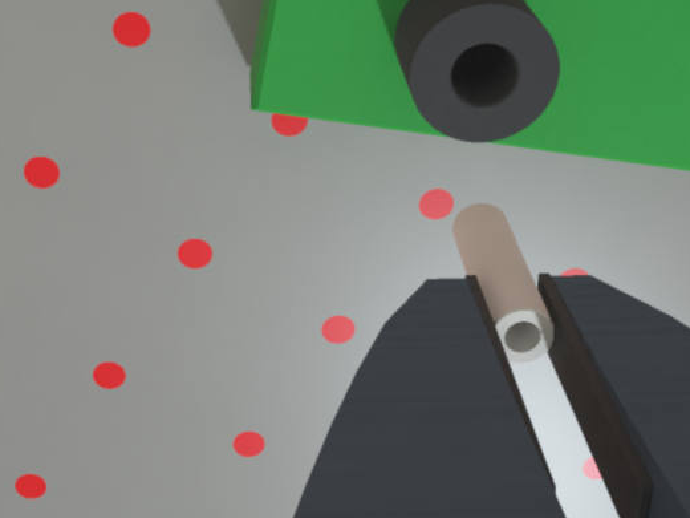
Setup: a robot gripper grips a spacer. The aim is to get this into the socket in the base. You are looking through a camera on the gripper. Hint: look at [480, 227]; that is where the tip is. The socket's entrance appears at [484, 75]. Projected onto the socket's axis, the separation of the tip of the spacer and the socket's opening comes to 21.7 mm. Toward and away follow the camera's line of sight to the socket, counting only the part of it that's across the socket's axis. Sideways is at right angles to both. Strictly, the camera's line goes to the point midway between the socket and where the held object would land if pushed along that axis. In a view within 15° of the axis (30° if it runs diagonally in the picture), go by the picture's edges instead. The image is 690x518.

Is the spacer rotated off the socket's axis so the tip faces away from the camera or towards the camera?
Away
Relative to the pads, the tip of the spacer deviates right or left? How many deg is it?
Right, 1°
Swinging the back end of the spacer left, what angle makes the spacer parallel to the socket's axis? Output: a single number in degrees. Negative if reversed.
-1
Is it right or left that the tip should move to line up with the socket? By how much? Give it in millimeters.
Right, 8.8 mm
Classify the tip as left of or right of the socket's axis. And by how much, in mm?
Left, 8.8 mm
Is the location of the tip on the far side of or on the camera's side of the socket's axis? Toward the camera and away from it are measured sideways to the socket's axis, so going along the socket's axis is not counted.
Far side
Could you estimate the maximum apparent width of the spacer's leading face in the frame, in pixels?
56 px
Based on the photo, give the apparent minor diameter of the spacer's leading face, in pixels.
48 px
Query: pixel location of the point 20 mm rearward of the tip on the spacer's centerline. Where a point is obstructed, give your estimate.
[517, 324]
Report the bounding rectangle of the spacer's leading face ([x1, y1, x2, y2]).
[452, 203, 507, 251]
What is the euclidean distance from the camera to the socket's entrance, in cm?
14.8 cm
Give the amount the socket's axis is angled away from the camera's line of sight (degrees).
26°
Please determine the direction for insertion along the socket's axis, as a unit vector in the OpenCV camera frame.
[-0.02, -0.36, 0.93]
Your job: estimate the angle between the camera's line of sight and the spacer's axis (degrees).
31°
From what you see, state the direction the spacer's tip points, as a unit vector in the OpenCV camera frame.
[0.00, -0.34, 0.94]
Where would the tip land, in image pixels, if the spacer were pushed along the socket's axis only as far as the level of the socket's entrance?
[446, 146]
